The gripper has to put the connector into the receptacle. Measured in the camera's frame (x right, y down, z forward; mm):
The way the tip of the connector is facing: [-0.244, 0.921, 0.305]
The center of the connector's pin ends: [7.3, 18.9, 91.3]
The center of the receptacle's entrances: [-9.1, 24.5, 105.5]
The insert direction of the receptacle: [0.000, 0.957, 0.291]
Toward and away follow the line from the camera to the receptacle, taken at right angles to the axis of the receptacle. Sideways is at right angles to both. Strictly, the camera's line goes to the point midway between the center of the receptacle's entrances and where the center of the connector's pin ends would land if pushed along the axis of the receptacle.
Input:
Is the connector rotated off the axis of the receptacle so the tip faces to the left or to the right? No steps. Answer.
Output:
Left
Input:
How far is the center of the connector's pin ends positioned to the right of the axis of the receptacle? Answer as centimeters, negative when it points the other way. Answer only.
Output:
1.62
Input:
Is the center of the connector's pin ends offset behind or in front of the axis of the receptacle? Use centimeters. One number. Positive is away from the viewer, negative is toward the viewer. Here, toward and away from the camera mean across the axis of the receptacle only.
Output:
-1.21
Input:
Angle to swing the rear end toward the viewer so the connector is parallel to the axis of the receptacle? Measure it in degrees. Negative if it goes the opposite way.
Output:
-2
